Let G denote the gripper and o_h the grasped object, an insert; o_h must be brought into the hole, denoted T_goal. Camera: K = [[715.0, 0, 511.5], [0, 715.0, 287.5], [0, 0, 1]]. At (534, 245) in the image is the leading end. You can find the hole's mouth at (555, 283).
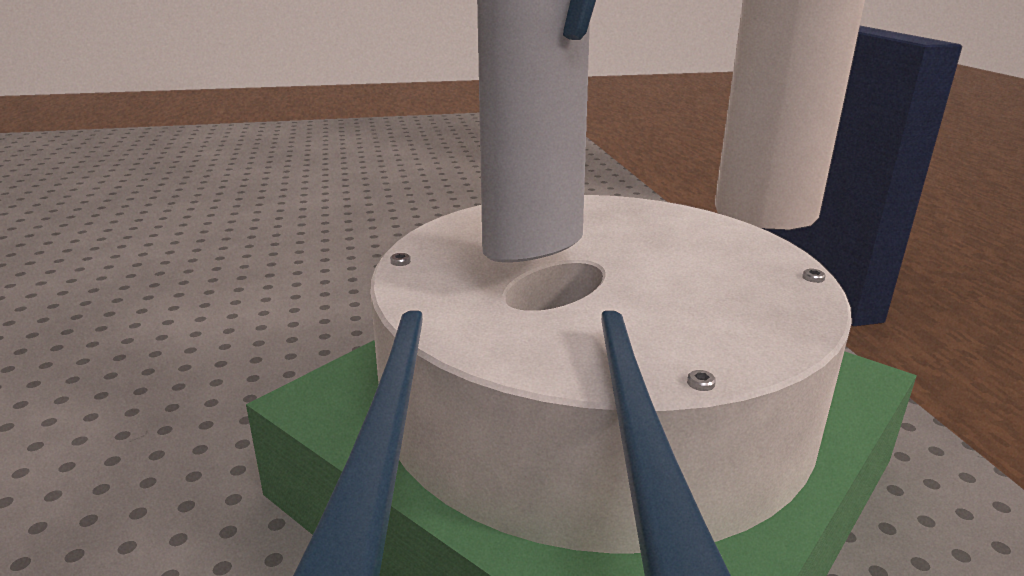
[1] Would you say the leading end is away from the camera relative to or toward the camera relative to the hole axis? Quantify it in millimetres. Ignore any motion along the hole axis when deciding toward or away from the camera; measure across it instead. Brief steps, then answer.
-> Leading end at (534, 245), hole at (555, 283)
Gap along the axis ≈ 11.9 mm
Pushed straight in, it lands at (533, 281)
Its miss has a component of 1.2 px away from the camera
Scale that way ≈ 1.45 px/mm
Offset = 1.2 / 1.45 = 0.8 mm
Answer: Away, 0.8 mm

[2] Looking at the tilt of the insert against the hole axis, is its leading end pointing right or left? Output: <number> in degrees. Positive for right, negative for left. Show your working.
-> Leading end at (534, 245)
50 mm back along its center line: (535, 69)
If it were straight, that would be at (538, 71)
The difference has a component of 3.7 px left
At about 3.73 px/mm, that's 3.7 / 3.73 = 1.0 mm
Its top leans asin(1.0 / 50) = 1° that way, so its leading end points right
Answer: 1

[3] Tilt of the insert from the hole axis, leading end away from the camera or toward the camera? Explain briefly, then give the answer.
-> If it were straight, the insert would be seen about 67° from end-on
It's seen about 72° from end-on
Its top leans 72 - 67 = 5° away from the camera, so its leading end points toward the camera
Answer: Toward

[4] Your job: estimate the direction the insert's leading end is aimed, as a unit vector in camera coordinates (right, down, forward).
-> [0.00, 0.93, 0.36]

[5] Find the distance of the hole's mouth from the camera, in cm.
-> 21.7 cm
